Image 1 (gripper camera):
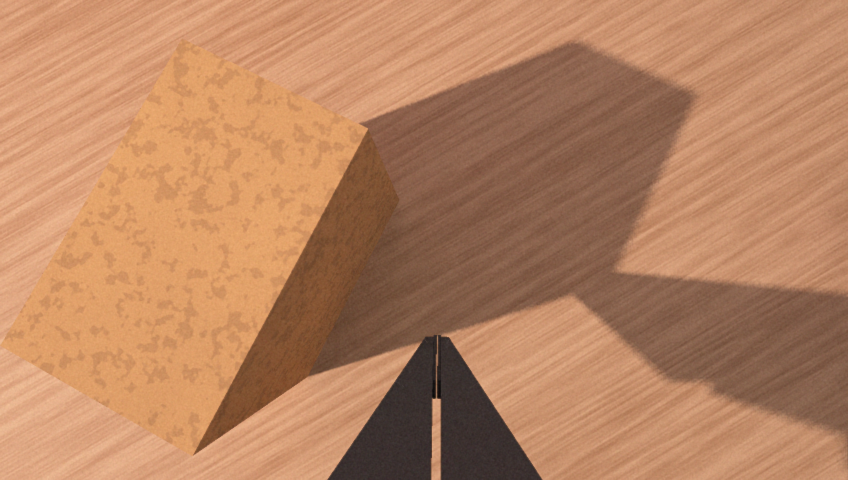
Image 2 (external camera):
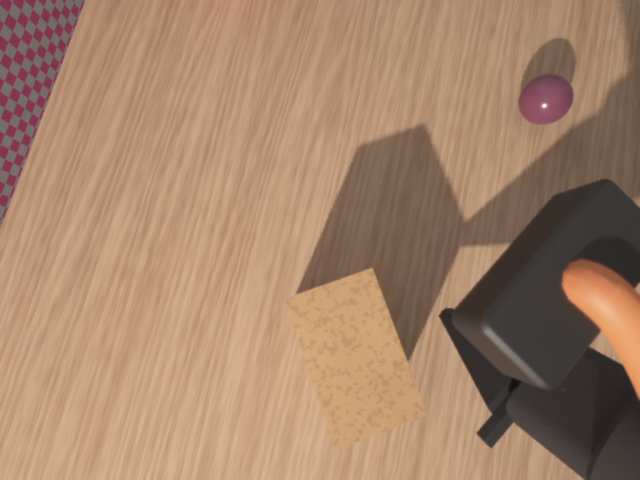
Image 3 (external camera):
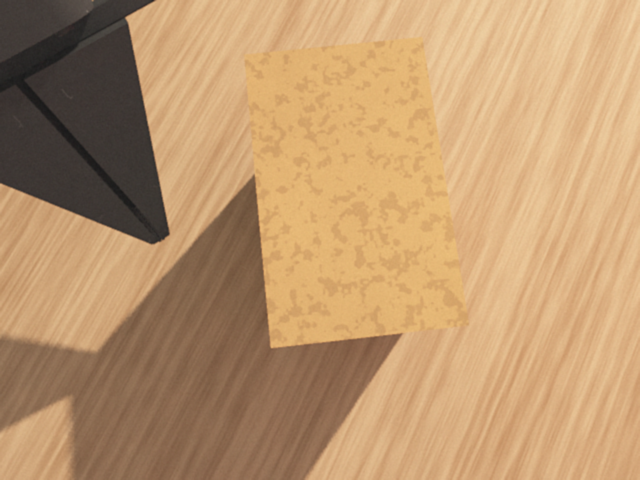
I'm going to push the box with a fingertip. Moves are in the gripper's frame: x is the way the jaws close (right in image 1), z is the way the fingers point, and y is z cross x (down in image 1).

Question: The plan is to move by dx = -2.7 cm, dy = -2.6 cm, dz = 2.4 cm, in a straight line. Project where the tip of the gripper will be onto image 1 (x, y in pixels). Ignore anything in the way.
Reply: [358, 237]

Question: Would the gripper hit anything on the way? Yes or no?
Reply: Yes

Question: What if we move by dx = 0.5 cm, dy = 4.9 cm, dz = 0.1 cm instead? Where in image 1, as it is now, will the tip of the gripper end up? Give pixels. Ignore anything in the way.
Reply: [450, 422]

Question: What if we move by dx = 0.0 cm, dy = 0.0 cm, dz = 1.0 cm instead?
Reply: [437, 322]
